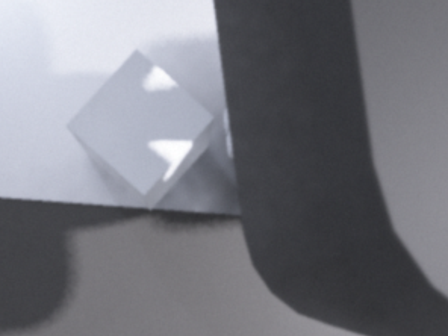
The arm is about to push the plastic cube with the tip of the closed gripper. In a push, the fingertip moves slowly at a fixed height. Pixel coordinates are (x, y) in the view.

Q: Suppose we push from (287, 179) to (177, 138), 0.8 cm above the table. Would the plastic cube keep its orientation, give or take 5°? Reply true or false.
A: false
